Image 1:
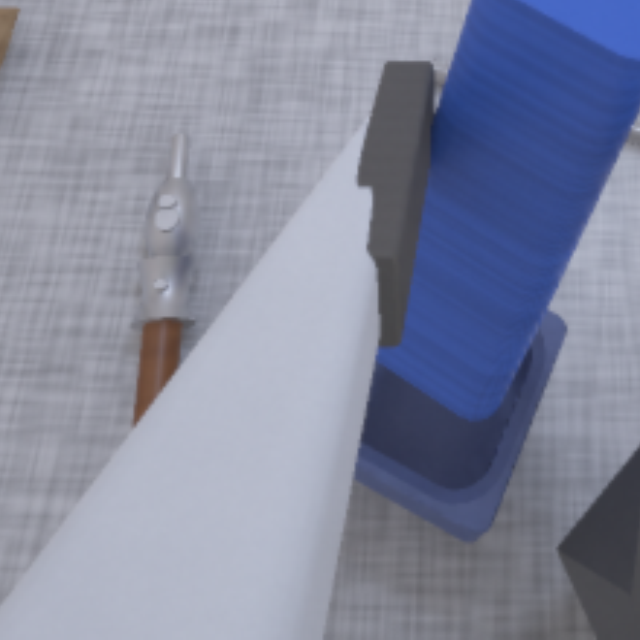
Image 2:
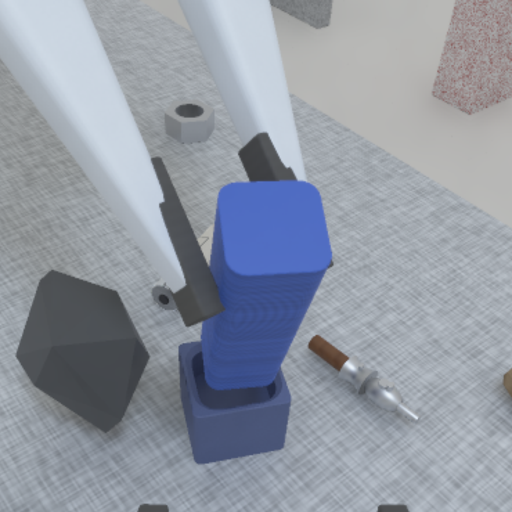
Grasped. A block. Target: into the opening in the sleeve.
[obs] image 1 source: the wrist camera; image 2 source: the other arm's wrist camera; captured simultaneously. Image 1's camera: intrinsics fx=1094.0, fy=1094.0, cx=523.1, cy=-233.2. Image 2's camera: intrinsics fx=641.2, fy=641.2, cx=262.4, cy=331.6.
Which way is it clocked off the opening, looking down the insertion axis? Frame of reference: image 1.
Clockwise
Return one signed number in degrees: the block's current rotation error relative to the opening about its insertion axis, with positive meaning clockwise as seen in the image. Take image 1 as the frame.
5
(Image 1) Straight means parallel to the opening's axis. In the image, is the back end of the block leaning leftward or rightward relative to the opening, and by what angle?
Rightward, 9°
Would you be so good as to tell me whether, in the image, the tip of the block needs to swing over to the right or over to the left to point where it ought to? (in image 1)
It needs to swing 9° over to the right.
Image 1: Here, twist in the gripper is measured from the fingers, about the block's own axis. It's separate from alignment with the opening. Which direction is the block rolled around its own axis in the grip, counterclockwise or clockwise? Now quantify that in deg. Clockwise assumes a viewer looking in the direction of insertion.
25 degrees clockwise
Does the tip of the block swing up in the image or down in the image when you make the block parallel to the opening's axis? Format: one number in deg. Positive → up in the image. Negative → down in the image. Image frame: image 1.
+19
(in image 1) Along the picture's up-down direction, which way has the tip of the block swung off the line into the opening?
Downward
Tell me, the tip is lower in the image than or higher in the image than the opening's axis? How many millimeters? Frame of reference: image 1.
4.6 mm higher
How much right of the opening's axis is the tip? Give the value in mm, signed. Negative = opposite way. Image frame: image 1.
+2.0
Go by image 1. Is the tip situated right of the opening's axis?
yes
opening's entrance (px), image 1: [438, 374]
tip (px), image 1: [455, 326]
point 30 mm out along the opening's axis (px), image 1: [444, 338]
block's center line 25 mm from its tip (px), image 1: [492, 231]
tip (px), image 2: [238, 354]
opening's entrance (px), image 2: [233, 371]
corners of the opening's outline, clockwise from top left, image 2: [188, 348], [261, 338], [280, 395], [202, 408]
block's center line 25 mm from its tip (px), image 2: [246, 324]
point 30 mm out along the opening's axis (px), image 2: [236, 309]
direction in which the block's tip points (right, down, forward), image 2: [-0.13, 0.38, 0.91]
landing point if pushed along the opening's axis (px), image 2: [236, 382]
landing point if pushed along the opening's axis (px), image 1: [451, 343]
